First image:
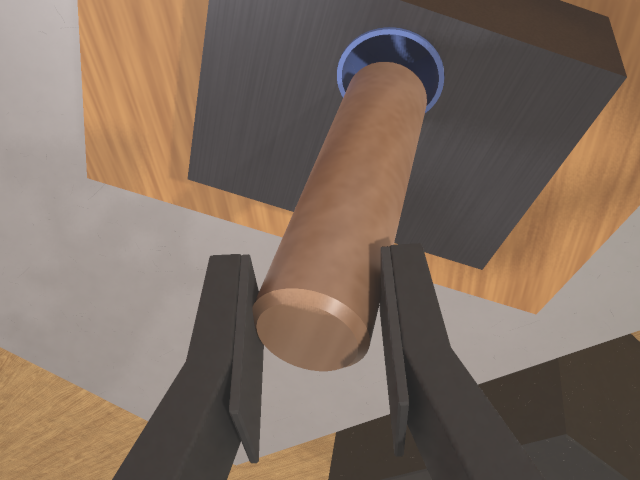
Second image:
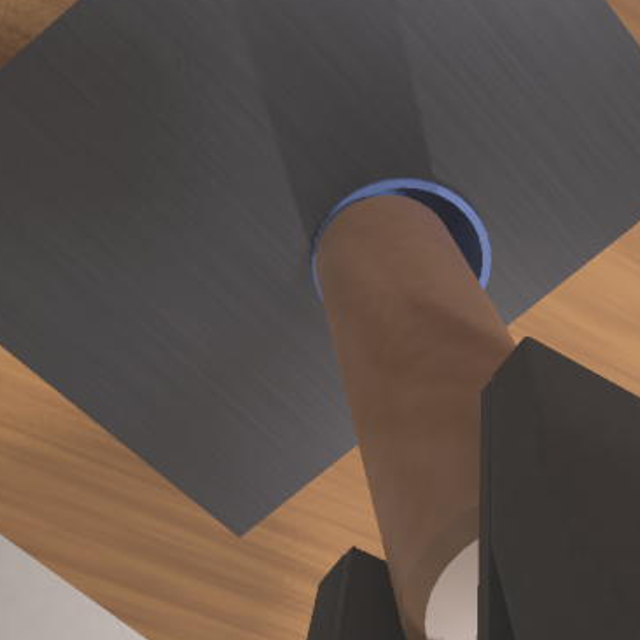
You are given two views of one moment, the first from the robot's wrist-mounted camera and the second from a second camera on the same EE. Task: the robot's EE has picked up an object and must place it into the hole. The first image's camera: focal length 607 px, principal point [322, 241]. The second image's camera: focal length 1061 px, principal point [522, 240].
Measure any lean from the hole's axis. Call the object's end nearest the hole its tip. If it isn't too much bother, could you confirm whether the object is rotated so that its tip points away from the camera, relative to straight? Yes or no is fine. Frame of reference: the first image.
Yes

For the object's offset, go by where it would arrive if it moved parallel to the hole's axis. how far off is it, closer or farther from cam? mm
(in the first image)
farther, 4.5 mm

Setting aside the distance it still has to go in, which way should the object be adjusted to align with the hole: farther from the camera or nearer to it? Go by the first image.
Nearer

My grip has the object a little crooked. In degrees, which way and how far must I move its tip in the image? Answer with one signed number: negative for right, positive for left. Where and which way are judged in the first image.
5°

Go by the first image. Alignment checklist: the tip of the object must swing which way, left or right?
left
